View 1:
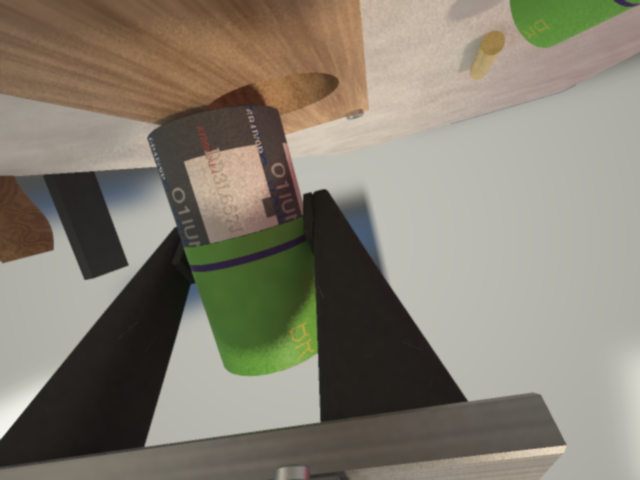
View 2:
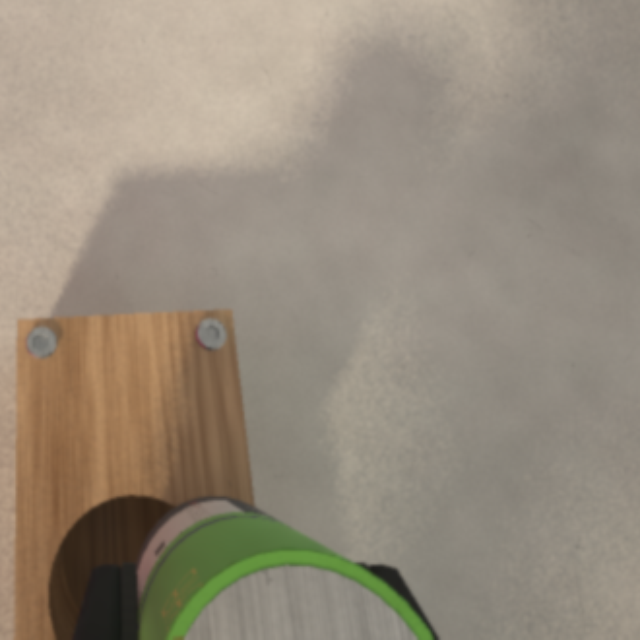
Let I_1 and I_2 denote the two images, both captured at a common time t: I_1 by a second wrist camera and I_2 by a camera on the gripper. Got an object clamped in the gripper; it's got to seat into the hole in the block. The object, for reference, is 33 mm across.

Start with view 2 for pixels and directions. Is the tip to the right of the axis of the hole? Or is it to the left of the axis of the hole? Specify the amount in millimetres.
Right, 15.9 mm

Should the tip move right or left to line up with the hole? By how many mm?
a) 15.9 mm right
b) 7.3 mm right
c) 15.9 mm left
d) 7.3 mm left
c

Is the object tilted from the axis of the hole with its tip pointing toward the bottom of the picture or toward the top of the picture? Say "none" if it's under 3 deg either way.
none

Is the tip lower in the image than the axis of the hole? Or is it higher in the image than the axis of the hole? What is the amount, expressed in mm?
Higher, 0.3 mm

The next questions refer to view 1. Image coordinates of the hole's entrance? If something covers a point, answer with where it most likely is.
(272, 101)

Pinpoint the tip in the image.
(216, 126)

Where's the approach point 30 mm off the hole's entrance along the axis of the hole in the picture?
(304, 219)

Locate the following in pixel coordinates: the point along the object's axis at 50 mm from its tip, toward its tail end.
(269, 306)

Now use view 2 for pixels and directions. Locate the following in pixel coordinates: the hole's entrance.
(135, 592)

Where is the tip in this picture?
(219, 592)

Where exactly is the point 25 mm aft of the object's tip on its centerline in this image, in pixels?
(243, 630)

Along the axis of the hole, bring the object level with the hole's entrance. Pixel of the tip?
(217, 590)

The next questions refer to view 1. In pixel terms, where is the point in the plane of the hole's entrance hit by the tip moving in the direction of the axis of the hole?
(214, 119)
